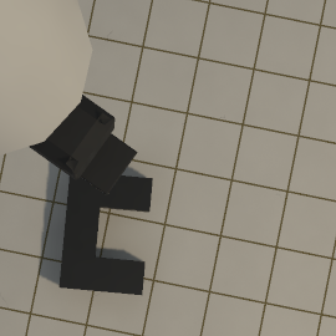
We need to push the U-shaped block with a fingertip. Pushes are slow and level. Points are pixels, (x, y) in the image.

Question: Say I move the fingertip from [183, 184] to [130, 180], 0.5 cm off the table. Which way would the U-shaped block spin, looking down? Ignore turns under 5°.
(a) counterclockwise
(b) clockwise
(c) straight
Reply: a
